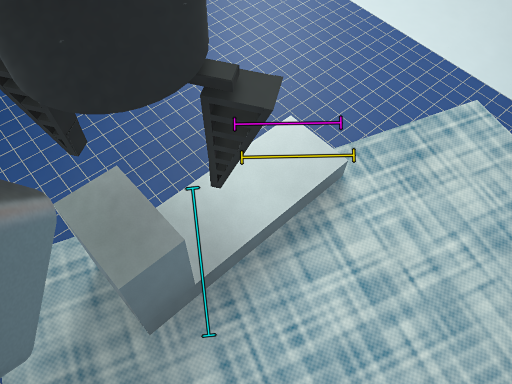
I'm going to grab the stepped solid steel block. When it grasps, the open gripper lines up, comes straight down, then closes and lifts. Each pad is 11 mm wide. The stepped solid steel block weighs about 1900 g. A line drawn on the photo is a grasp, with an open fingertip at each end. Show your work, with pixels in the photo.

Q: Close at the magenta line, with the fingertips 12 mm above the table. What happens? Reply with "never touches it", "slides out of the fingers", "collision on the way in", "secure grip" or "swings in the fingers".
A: Open fingertips: [234, 124] and [340, 122]
Way in: clear.
The fingers overlap it by 6 mm from their tips.
They meet a corner or a slope.
That's too steep for friction to hold.
Answer: slides out of the fingers
